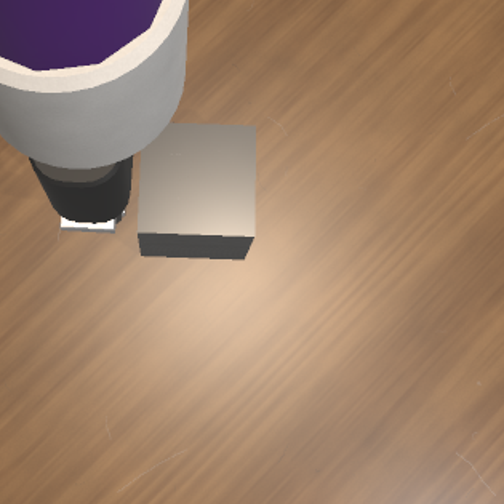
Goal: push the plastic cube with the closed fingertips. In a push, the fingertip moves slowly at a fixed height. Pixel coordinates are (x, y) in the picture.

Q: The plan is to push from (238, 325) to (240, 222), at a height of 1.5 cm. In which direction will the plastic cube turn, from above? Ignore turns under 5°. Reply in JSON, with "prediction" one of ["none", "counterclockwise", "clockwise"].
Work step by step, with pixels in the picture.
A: In the picture, it goes mostly up.
The center of mass is at (195, 194). Projected to the push's height, it's at (195, 200).
The push's line passes right of the center of mass.
Pushing up, right of the center of mass, turns it counterclockwise.
Answer: {"prediction": "counterclockwise"}
